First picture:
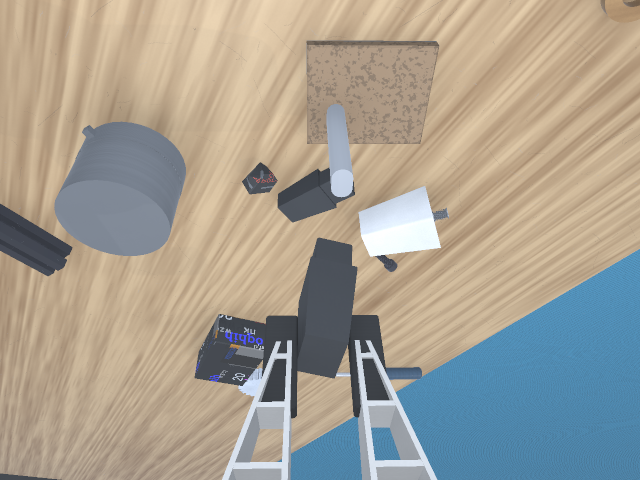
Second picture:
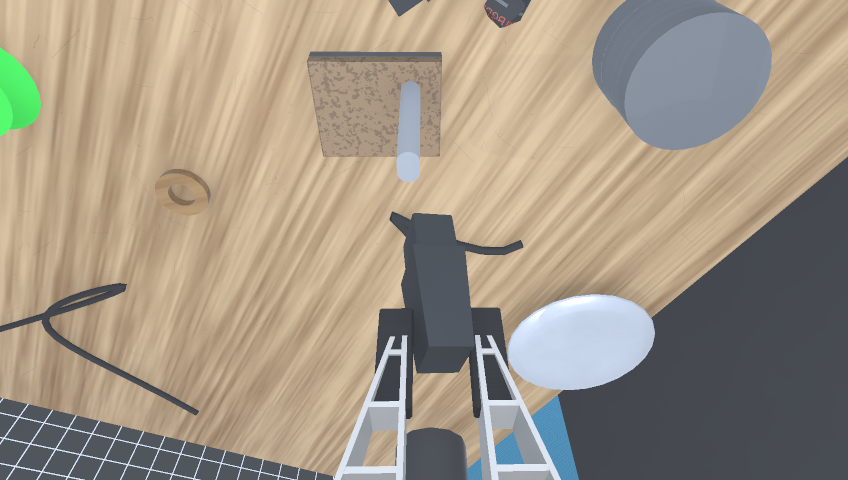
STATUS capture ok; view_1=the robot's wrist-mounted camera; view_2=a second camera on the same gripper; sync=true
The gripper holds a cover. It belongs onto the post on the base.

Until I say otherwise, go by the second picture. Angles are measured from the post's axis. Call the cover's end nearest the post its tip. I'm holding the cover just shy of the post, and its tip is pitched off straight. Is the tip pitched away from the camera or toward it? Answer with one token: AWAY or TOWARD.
TOWARD
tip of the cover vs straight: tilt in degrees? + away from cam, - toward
-7°
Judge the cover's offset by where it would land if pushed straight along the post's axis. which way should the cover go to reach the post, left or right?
left
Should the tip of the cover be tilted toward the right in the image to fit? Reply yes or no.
yes
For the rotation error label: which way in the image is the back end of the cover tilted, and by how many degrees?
Right, 6°
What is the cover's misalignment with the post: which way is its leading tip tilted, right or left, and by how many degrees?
Left, 6 degrees
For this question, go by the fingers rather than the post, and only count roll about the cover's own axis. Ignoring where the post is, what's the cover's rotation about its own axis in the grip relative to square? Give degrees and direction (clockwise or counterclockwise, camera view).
12° clockwise
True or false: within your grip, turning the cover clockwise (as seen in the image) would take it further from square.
True
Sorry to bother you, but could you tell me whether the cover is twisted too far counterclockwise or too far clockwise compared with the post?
Clockwise
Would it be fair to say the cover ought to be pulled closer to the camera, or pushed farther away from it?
pushed
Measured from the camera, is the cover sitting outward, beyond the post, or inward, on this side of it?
Inward
